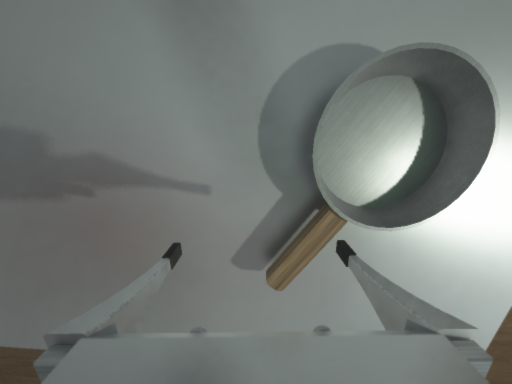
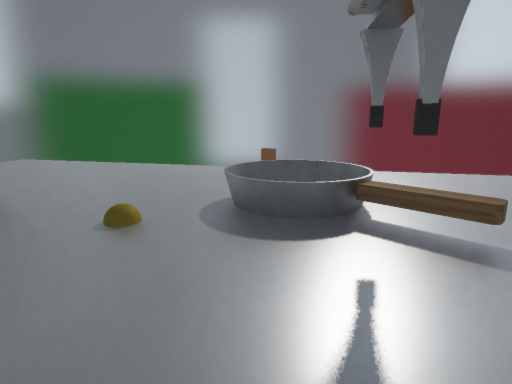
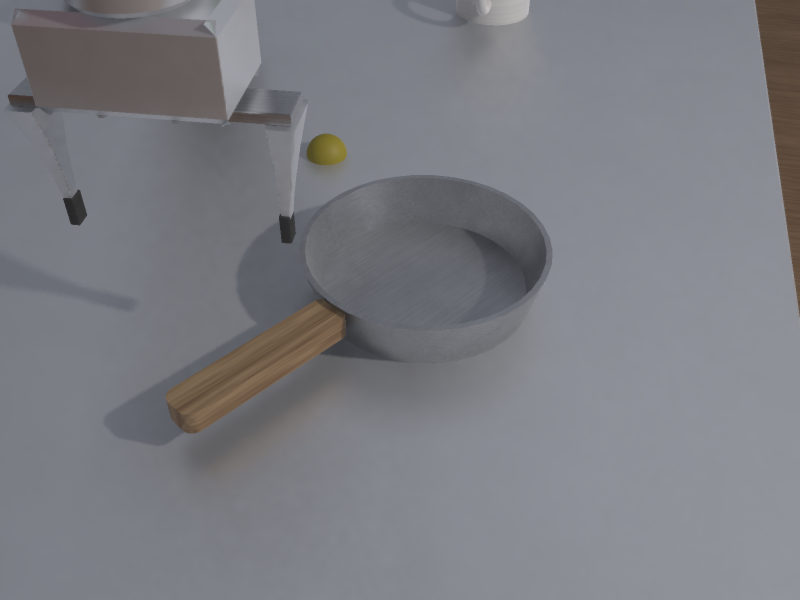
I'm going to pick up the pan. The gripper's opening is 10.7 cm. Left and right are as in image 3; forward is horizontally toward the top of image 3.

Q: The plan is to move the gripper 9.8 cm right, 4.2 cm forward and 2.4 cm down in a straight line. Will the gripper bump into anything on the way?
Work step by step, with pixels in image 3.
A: Path of the gripper's tip: [182, 229] to [373, 218]
Height above the table: 7.7 cm to 5.4 cm
Nothing is in the way.
Answer: No
